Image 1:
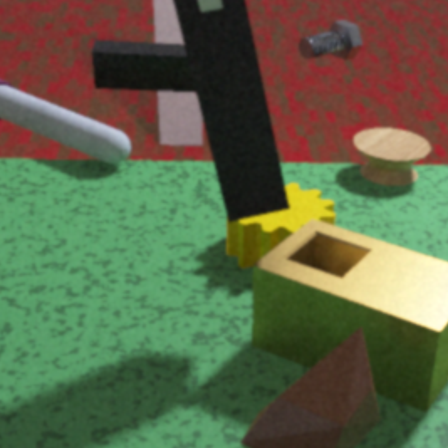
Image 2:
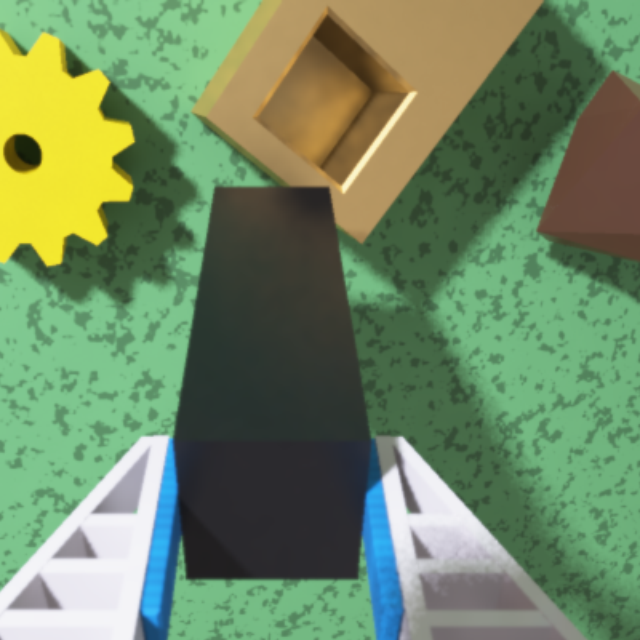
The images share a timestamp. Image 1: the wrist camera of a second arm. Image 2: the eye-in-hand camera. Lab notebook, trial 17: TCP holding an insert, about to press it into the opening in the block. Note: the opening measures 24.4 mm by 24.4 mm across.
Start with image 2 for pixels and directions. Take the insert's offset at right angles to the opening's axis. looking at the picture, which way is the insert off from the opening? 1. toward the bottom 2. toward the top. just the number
1

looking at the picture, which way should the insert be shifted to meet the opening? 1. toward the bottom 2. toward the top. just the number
2

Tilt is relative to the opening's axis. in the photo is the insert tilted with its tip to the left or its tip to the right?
right

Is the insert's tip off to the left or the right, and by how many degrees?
The right, 10°

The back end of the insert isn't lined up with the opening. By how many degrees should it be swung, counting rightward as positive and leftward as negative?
+10°

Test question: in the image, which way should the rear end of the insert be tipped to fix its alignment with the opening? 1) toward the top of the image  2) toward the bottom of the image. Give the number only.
1

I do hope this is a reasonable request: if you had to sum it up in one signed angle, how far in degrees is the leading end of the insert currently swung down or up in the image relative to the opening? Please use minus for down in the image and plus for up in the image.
+12°

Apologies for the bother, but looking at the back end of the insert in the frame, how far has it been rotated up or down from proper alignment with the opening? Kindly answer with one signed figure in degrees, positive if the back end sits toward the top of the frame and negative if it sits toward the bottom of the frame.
-12°

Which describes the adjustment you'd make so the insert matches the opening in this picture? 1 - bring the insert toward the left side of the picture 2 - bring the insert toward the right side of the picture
2
